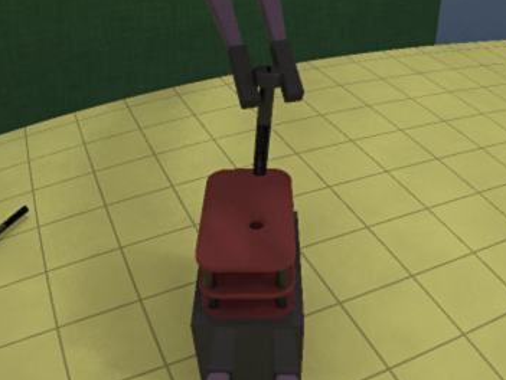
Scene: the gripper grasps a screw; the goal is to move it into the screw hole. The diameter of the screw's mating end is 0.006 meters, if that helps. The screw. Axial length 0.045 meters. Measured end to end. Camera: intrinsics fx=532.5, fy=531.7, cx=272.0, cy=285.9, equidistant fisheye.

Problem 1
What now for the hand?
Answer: Swing the screw's rear end 5.7° left and 3.6° closer to the camera, pivoting on its tip. Move the screw 2.1 mm left and 3.6 mm closer to the camera. Then slide it straight in.
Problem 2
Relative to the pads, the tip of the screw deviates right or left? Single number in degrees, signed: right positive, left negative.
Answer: -7.8
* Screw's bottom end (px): [259, 173]
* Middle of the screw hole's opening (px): [255, 222]
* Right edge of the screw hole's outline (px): [263, 222]
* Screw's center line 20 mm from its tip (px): [263, 130]
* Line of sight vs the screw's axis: 60.5°
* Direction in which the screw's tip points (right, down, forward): [-0.09, 0.74, 0.66]
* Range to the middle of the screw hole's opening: 23.1 cm
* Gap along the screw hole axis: 23.0 mm
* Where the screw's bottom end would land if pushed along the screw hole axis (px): [260, 217]
